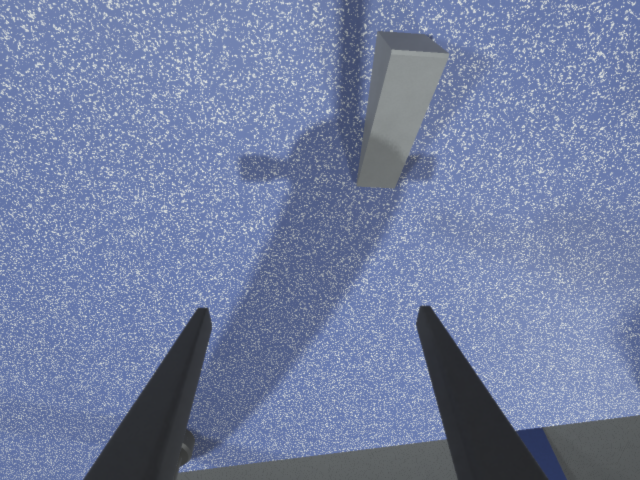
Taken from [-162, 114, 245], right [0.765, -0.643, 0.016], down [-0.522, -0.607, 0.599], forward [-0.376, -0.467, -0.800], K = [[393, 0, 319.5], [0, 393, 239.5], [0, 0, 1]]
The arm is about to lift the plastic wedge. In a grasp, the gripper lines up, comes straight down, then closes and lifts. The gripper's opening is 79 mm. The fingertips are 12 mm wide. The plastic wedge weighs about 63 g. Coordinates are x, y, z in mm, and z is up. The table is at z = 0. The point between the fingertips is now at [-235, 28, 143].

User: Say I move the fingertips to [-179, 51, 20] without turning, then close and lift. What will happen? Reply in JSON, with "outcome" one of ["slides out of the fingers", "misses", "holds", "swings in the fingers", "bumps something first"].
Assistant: {"outcome": "holds"}

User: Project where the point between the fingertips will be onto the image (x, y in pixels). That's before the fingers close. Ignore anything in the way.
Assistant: [363, 79]

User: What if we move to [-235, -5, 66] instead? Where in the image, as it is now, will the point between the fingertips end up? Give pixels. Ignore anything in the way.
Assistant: [350, 244]

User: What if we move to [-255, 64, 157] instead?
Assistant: [197, 318]

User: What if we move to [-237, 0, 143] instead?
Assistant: [353, 352]

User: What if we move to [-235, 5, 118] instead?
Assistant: [346, 300]
